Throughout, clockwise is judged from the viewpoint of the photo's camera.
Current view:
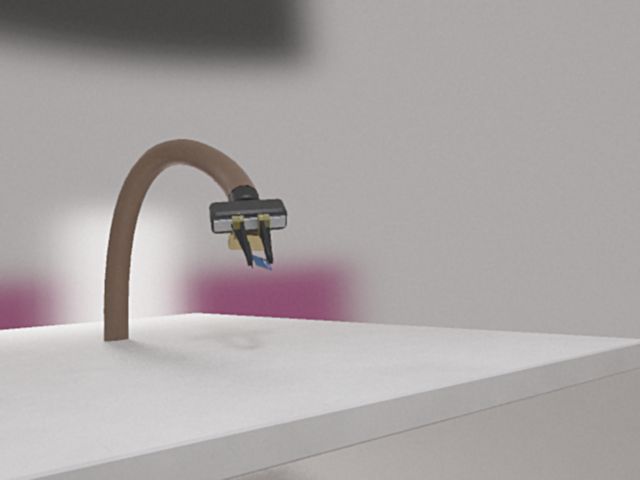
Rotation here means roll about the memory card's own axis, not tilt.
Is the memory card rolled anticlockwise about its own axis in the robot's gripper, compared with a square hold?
No

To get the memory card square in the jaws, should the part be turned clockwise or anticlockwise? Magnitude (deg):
26.4° anticlockwise
